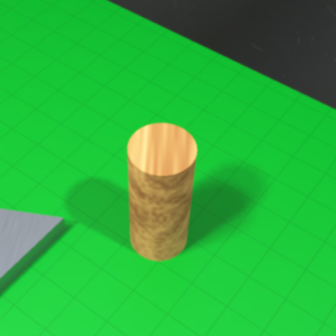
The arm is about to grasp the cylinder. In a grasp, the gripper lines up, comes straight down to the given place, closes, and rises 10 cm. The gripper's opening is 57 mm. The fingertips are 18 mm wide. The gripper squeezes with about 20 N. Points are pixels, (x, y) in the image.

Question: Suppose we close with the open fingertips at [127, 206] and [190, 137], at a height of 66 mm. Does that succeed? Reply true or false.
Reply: true
